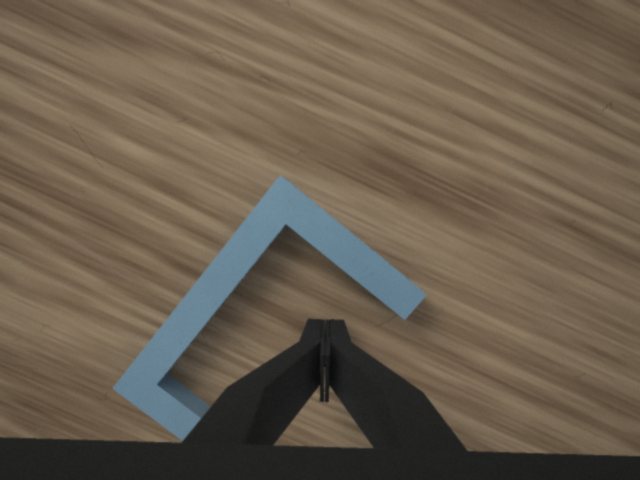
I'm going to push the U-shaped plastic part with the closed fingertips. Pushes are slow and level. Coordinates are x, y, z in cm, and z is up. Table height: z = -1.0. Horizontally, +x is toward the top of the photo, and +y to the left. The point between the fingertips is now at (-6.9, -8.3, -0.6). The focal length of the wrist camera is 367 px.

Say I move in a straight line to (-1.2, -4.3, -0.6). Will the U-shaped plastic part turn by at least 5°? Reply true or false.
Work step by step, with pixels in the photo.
The push goes from (325, 338) to (237, 213).
In the photo, it goes mostly up.
The center of mass is at (246, 321).
The push's line passes right of the center of mass.
Pushing up, right of the center of mass, turns it counterclockwise.
Answer: true

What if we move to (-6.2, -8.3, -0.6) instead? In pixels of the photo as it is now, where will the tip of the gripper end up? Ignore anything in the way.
(325, 323)

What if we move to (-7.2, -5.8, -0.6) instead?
(272, 342)
